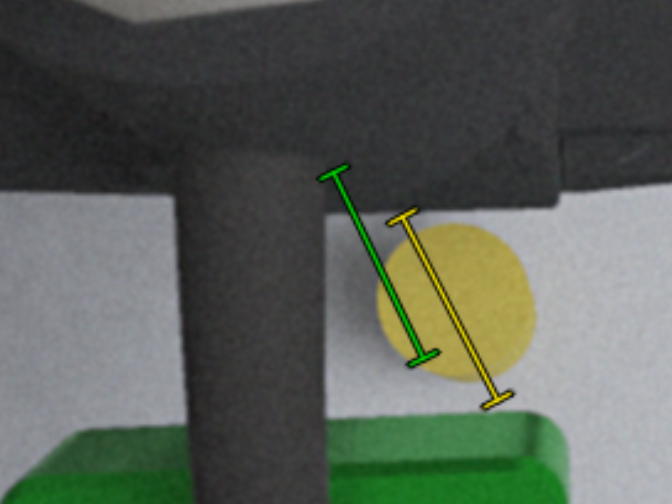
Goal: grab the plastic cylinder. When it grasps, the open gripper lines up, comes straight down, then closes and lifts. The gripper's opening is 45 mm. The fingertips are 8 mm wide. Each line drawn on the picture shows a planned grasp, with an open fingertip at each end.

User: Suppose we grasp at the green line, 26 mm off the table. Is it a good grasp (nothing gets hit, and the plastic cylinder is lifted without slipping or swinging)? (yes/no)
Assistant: no
